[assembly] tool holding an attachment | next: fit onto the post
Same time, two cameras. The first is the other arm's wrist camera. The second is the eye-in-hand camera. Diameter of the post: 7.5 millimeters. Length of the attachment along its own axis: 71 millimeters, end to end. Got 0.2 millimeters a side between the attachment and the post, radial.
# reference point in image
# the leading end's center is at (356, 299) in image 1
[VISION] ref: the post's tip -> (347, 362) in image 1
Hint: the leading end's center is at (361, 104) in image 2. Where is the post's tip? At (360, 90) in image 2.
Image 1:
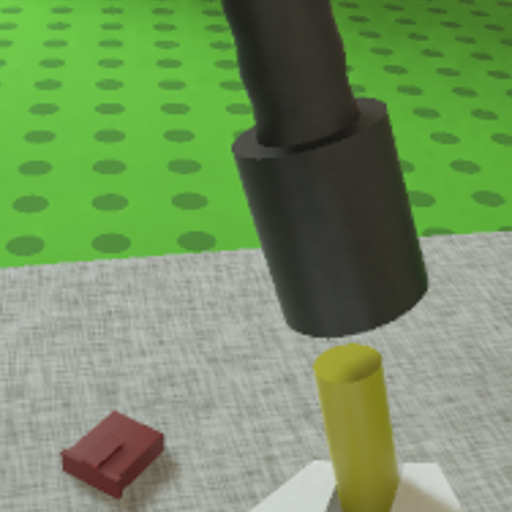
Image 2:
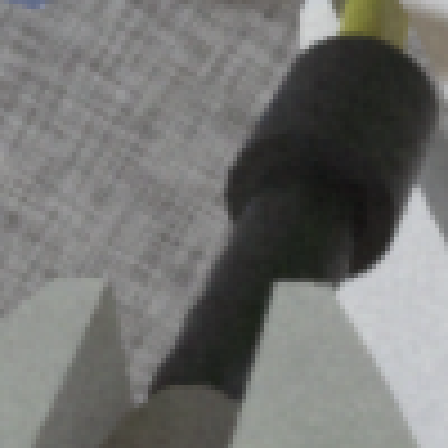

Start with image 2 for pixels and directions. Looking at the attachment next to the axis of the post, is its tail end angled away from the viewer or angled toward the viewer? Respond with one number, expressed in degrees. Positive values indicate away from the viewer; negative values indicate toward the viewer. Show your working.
If it were straight, the attachment would be seen about 28° from end-on
It's seen about 32° from end-on
Its tail end leans 32 - 28 = 4° away from the viewer, so its leading end points toward the viewer
=> +4
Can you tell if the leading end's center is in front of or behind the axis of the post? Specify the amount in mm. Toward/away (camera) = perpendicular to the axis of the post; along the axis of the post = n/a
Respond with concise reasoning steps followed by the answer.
Image 2: leading end at (361, 104), post at (360, 90)
Image 1: leading end at (356, 299), post at (347, 362)
Let g be the gap along the axis, d the offset away from image 2's camera, and s the offset to the right in image 2
s ≈ 0.4 mm
In image 2 it looks 1.3 mm out along the axis: 0.46 g + 0.89 d = 1.3
In image 1 it looks 6.3 mm out along the axis: 0.84 g - 0.31 d - 0.45 s = 6.3
Solving: g = 6.9 mm, d = -2.1 mm
=> 2.1 mm in front
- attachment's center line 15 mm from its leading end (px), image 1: (319, 165)
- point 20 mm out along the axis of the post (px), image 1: (322, 189)
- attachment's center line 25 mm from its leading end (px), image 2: (292, 247)
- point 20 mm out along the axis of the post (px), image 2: (337, 188)
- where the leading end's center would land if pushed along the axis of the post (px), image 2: (368, 72)
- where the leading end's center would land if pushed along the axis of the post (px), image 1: (365, 355)
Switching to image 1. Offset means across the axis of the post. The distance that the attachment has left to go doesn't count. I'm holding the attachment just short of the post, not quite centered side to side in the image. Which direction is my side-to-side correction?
Leftward.
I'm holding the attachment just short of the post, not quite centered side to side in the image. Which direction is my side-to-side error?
Rightward.
